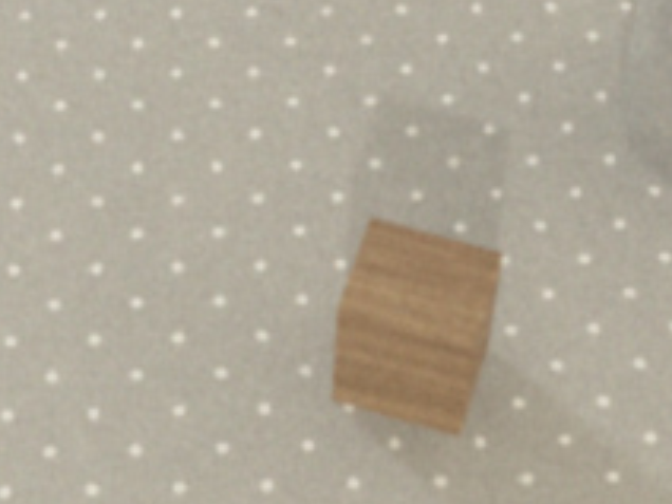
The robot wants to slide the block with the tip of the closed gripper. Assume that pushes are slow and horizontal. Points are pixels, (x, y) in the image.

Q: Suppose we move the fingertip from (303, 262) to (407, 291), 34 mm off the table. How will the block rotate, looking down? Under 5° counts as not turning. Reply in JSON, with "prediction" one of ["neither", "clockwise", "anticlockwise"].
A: {"prediction": "clockwise"}

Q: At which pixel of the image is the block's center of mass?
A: (415, 328)

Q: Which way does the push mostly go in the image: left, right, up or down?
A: right
